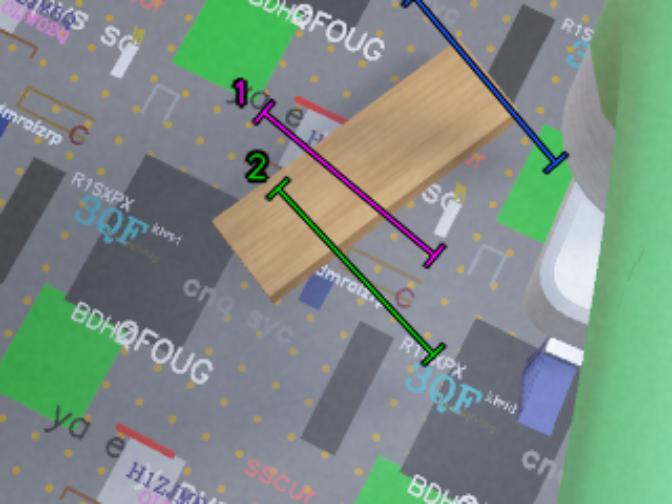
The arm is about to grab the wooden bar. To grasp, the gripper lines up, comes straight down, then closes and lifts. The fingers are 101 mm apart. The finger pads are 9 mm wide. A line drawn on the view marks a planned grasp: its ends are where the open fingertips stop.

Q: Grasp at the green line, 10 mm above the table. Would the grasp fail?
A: Yes
